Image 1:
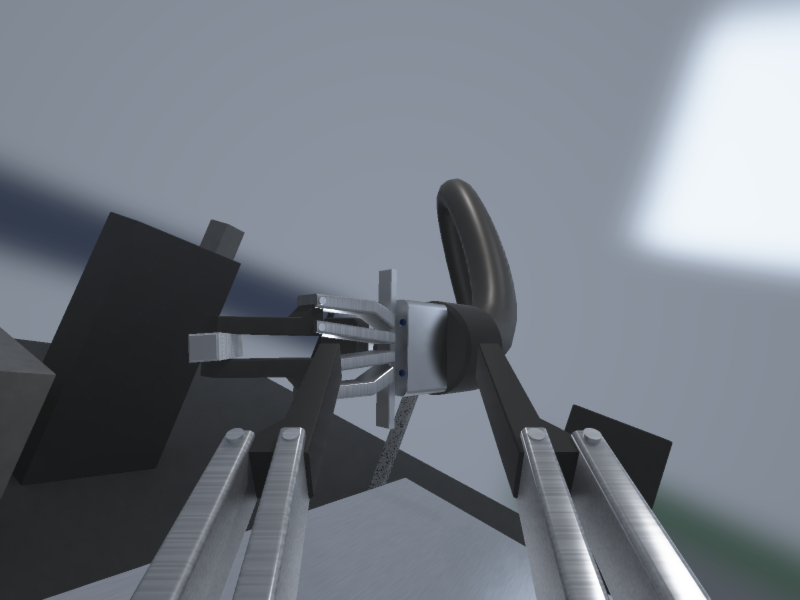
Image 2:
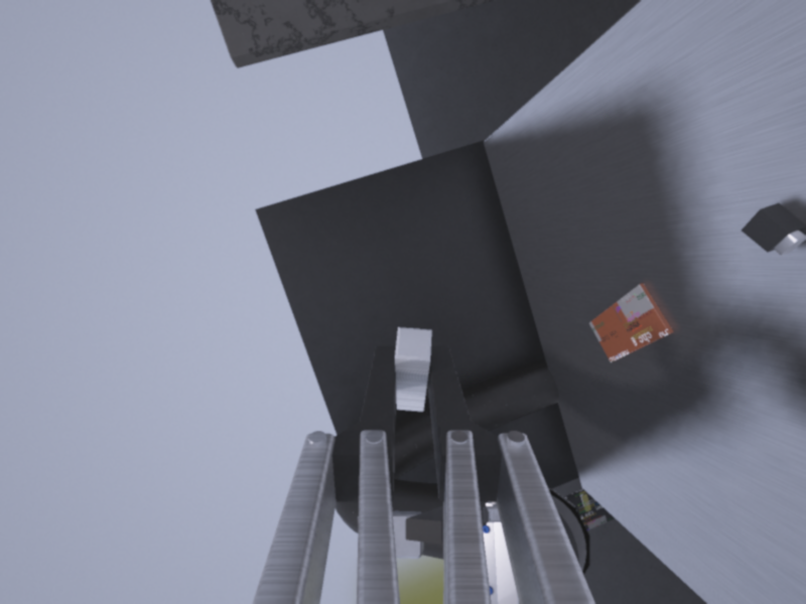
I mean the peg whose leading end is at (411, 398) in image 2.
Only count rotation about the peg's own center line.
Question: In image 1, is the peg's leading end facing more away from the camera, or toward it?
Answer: toward
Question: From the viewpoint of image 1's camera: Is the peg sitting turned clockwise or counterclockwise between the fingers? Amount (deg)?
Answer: counterclockwise, 5°
